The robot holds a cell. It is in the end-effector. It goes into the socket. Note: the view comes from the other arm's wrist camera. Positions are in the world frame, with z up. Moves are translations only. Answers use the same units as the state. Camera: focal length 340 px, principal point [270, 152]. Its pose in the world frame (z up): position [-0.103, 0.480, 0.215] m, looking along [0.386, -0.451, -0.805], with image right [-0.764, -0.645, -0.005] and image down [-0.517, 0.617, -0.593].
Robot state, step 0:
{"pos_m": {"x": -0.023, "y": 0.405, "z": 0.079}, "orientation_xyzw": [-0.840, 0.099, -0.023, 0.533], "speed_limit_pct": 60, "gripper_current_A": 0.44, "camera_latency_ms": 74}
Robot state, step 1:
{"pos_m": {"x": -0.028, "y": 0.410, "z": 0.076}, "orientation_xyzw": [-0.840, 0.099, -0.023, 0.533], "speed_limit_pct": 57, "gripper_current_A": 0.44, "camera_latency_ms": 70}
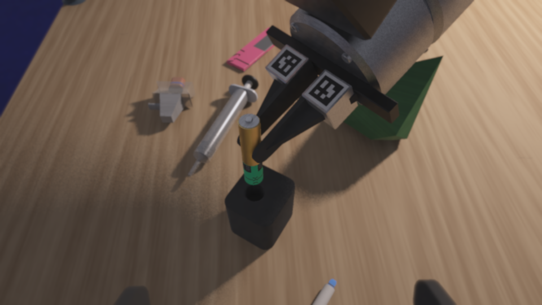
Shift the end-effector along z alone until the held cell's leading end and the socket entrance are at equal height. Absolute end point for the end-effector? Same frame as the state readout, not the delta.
{"x": -0.028, "y": 0.410, "z": 0.059}

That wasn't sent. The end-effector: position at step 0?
{"x": -0.023, "y": 0.405, "z": 0.079}
